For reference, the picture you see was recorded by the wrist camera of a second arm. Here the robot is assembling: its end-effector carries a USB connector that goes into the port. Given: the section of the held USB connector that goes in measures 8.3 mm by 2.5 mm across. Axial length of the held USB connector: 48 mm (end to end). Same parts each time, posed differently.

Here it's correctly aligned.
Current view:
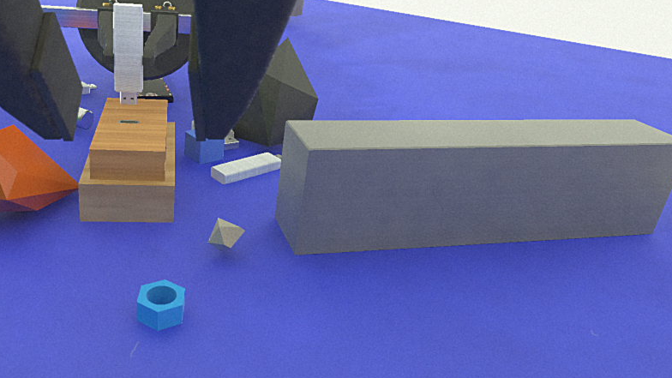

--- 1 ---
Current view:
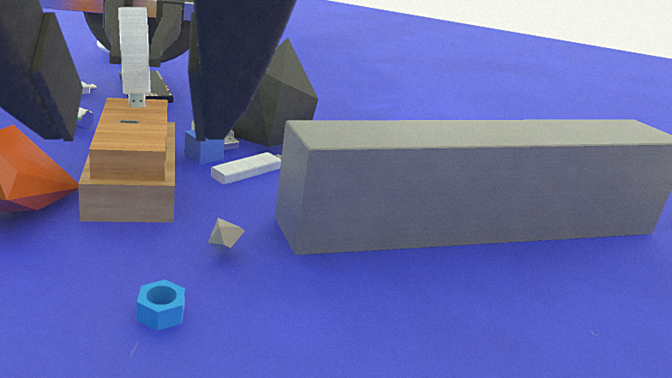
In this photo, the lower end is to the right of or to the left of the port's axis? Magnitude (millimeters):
4.5 mm right
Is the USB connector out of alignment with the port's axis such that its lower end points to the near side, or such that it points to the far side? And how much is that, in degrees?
13° to the near side
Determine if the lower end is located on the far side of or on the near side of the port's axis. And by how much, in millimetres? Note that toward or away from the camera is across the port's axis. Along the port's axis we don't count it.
0.3 mm to the far side
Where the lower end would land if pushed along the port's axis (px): (137, 121)

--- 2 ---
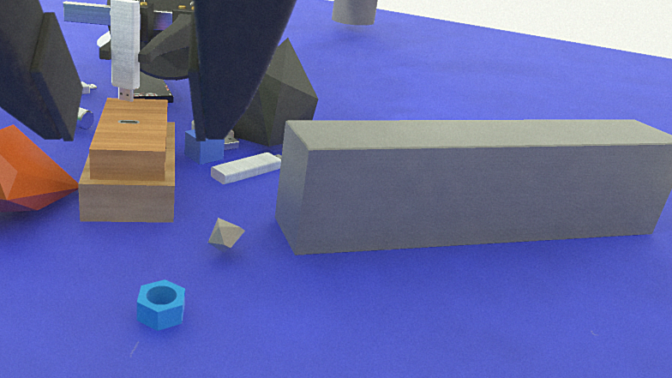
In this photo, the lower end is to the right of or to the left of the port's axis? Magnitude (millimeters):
1.4 mm left
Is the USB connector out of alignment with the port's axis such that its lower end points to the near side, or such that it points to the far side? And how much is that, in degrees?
0°
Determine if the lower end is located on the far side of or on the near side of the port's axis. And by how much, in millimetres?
0.3 mm to the far side
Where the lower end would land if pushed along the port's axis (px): (126, 121)

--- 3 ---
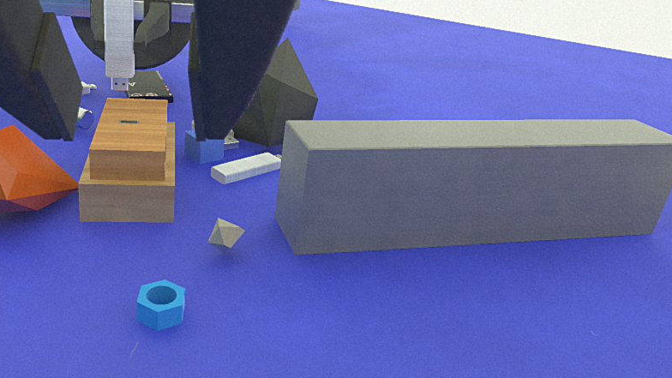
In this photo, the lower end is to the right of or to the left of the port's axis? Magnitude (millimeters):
4.1 mm left
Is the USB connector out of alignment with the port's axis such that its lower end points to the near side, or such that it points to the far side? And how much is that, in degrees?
0°
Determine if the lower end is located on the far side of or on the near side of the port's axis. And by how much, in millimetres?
2.2 mm to the far side
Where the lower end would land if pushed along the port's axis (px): (120, 120)

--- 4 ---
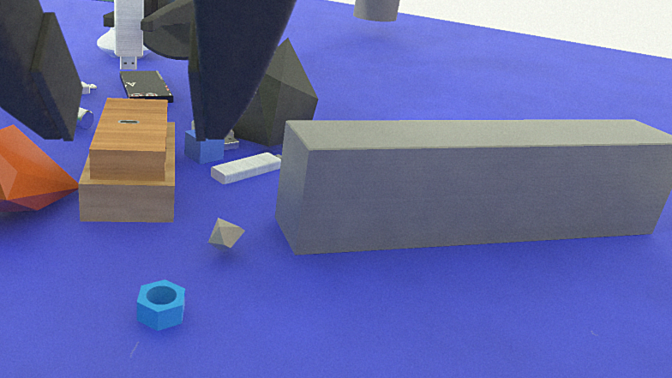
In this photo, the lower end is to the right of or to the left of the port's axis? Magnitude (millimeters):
0.1 mm right
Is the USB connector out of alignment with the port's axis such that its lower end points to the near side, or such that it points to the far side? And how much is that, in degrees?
1° to the near side
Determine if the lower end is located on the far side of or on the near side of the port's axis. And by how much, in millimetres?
6.7 mm to the far side
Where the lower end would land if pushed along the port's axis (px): (129, 117)

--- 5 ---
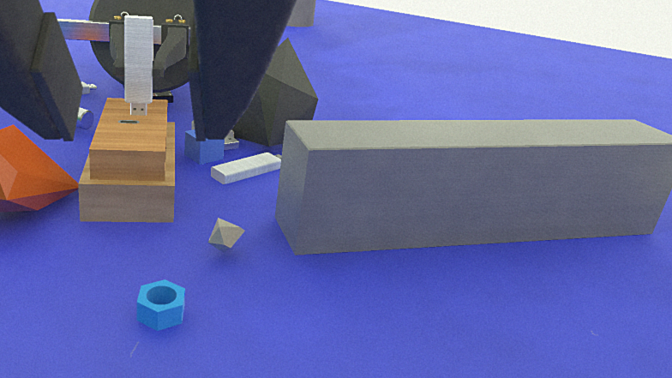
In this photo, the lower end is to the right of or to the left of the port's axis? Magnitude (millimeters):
4.9 mm right
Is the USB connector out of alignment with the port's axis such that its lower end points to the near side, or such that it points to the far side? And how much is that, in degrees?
1° to the near side
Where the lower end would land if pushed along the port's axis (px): (138, 122)

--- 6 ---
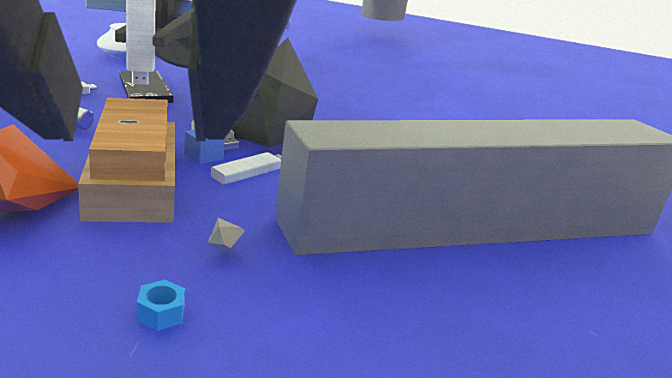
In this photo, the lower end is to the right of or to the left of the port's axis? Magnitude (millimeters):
5.8 mm right
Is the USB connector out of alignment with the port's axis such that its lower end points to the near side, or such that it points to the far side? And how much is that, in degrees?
0°
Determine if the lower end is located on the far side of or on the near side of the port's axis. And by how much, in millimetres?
2.6 mm to the far side
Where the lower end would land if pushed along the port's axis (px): (140, 120)

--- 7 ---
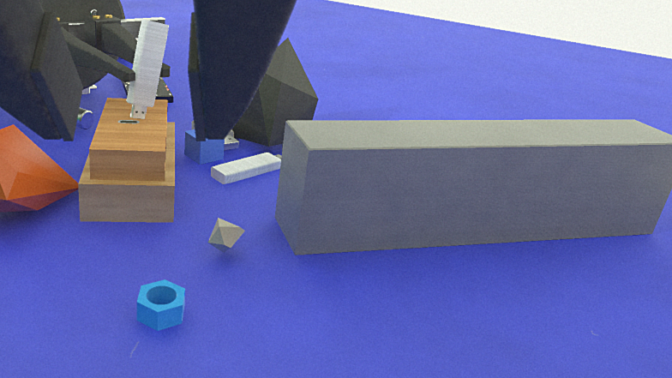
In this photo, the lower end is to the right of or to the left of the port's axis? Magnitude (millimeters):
4.3 mm right
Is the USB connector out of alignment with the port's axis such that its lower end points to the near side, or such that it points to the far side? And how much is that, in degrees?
11° to the near side
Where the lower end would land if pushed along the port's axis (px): (137, 122)
